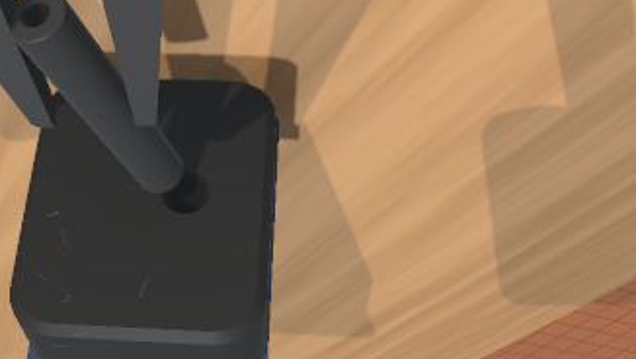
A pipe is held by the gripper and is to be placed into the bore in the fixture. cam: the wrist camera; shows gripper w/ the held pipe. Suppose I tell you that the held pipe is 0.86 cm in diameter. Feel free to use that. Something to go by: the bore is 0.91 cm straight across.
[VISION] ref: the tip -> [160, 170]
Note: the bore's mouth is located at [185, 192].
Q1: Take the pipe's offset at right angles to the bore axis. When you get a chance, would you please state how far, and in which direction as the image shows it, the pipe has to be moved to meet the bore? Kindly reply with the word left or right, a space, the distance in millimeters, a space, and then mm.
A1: right 4 mm

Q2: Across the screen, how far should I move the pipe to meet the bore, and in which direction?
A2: 4 mm to the right

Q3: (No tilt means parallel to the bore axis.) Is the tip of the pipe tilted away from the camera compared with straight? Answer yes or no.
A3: yes

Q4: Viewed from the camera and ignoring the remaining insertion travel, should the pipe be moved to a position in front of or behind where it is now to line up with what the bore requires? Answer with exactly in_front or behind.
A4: in_front
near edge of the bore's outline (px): [188, 213]
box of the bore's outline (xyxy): [161, 171, 210, 213]
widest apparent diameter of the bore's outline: 49 px
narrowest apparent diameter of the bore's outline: 42 px
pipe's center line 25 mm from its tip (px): [115, 114]
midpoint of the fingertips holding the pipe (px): [96, 117]
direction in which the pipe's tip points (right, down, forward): [0.19, 0.27, 0.94]
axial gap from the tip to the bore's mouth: 5 mm
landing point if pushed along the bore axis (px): [162, 185]
